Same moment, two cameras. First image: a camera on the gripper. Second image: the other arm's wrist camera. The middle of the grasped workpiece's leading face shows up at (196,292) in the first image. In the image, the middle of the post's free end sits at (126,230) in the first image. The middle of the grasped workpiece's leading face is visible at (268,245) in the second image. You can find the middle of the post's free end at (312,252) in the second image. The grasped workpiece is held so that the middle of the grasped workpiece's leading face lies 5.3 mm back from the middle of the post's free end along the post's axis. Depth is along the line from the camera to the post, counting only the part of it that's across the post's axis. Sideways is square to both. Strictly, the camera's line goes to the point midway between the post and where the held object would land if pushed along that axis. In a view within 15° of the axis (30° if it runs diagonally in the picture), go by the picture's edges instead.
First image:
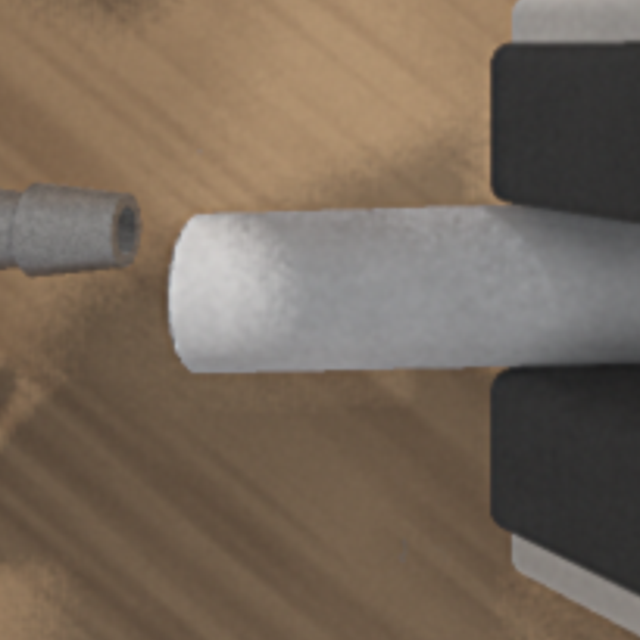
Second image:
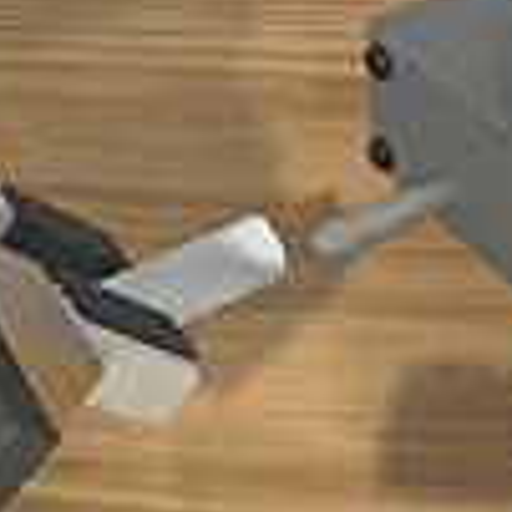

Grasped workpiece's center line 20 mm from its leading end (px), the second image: (155,297)

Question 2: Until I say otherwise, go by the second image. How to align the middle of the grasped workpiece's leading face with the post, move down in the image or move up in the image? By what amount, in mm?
Down, 3.6 mm

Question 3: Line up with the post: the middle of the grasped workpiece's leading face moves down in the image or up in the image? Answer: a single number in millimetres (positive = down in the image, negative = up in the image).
3.6
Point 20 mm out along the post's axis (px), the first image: (410,232)

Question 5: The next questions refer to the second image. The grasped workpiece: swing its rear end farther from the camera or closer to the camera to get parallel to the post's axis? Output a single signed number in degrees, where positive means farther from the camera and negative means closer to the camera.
1
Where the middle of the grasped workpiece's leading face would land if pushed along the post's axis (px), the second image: (298,233)
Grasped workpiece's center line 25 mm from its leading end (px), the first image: (557,283)
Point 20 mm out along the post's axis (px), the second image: (198,302)

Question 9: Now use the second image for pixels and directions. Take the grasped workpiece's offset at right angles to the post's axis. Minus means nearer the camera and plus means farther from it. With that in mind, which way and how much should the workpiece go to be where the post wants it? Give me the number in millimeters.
-2.2 mm

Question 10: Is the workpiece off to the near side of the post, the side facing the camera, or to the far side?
far
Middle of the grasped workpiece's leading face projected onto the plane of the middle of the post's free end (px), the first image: (120,292)
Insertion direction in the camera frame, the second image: [0.87, -0.29, 0.40]
